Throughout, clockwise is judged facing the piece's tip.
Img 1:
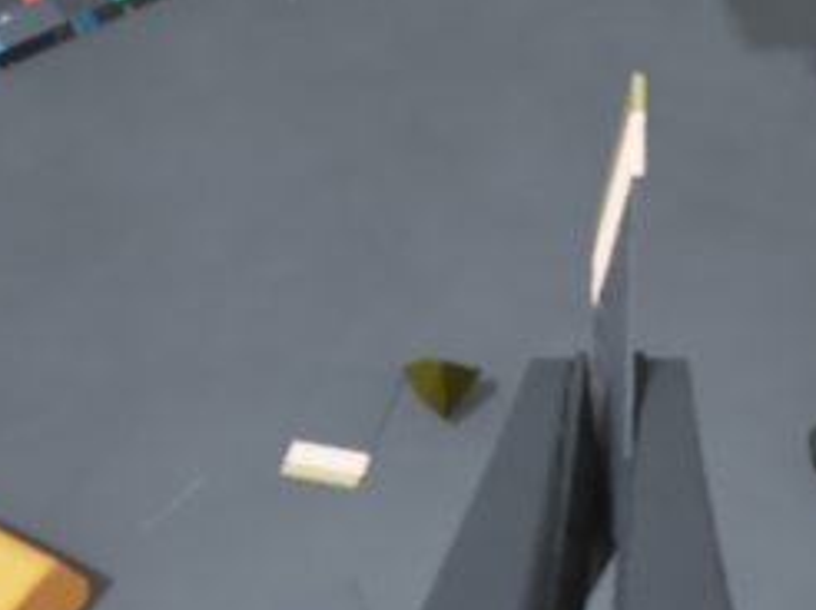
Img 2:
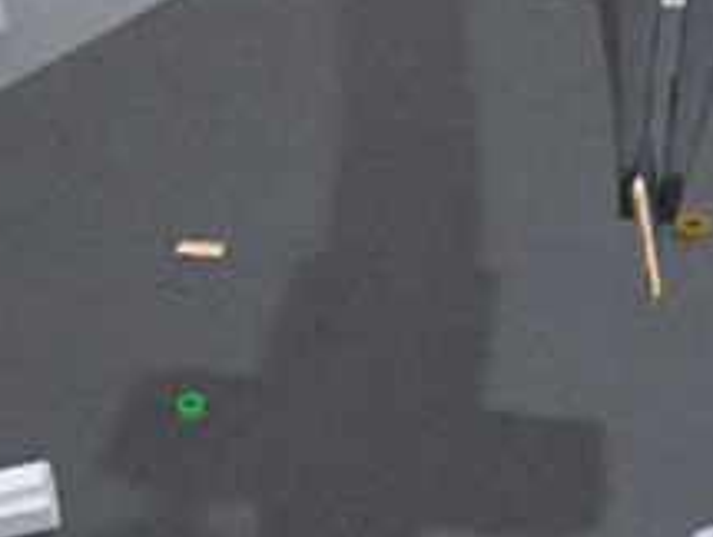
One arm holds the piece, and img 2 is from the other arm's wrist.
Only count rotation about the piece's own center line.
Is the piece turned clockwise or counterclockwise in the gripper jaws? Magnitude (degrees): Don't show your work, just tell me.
Counterclockwise, 14°

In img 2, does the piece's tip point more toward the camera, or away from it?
Toward

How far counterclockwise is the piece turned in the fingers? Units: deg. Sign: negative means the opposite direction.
+14
